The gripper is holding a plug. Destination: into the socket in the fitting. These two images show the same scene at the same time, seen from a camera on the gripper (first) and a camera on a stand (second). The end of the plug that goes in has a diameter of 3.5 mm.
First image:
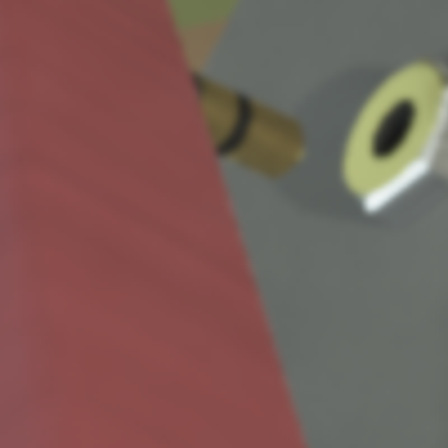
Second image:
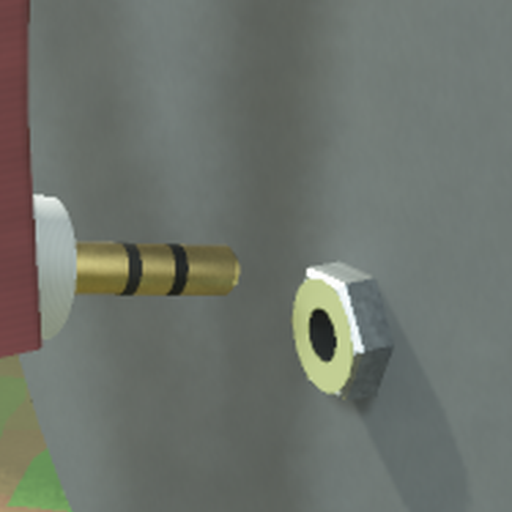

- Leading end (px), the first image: [288, 151]
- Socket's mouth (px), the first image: [393, 129]
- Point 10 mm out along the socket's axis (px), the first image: [257, 46]
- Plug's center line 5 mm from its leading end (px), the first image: [219, 119]
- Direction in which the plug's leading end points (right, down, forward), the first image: [0.75, 0.37, 0.54]
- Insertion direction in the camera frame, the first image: [0.78, 0.48, 0.40]
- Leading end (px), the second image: [230, 270]
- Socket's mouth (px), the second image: [322, 335]
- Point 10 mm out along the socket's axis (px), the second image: [197, 361]
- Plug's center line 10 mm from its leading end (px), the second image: [100, 268]
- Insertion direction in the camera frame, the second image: [0.91, -0.23, 0.34]
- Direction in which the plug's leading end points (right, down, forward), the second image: [0.93, -0.04, 0.37]
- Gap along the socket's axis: 7.3 mm
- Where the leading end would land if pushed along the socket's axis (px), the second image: [322, 252]
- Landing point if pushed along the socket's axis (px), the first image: [390, 211]

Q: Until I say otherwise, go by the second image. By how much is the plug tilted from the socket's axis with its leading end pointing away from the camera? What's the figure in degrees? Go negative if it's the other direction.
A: 1

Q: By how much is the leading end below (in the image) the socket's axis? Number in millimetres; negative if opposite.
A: -5.7

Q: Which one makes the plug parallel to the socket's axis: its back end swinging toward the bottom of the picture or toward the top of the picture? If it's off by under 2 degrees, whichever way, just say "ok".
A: Down

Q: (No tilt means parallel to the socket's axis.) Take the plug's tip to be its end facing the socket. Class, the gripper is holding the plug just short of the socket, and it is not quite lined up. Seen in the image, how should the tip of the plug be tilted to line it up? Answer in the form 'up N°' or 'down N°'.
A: up 11°

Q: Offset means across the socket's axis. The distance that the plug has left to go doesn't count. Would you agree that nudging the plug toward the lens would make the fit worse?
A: Yes

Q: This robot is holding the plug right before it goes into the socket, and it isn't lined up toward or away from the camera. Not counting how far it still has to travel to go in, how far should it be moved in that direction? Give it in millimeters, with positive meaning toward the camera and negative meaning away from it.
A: -2.2 mm
